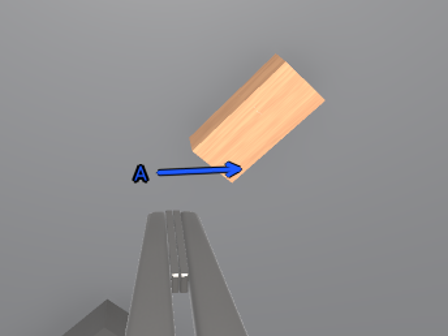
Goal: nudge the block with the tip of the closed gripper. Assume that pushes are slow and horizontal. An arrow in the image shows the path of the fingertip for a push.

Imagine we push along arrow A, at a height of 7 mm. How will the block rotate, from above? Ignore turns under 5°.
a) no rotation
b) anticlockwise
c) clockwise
b
